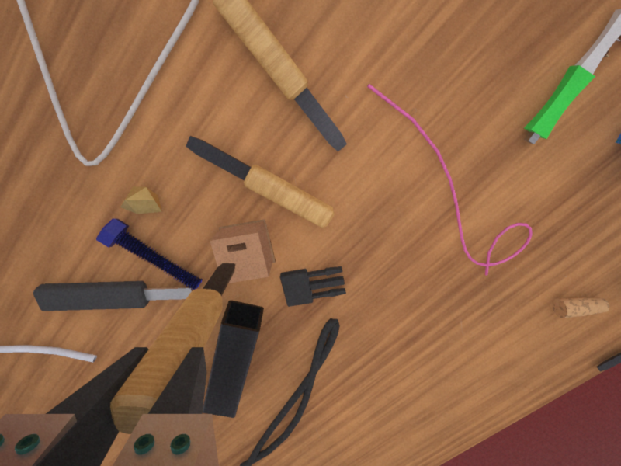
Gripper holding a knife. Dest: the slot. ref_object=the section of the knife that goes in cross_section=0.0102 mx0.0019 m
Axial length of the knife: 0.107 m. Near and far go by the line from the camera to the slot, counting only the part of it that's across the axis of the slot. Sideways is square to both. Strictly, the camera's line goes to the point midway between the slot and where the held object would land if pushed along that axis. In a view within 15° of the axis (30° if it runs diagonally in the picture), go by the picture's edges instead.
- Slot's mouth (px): (236, 247)
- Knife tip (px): (229, 263)
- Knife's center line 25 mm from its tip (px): (217, 283)
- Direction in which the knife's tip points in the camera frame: [0.00, -0.32, 0.95]
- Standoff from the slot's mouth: 21.6 mm
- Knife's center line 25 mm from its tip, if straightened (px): (217, 283)
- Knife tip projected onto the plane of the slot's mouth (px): (237, 250)

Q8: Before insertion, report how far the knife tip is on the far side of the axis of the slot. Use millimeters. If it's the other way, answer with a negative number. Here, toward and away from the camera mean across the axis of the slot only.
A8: 1.7

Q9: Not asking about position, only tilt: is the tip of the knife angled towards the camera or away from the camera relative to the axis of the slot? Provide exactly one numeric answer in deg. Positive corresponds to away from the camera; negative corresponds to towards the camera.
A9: 0

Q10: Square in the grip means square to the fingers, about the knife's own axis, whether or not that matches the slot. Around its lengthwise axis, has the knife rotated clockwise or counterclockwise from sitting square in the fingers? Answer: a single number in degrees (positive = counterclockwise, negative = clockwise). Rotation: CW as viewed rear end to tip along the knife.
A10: -4

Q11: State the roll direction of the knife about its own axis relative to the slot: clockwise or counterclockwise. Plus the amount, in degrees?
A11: 14° clockwise

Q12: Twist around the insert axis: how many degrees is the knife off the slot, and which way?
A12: 14°, clockwise
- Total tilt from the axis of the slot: 0°
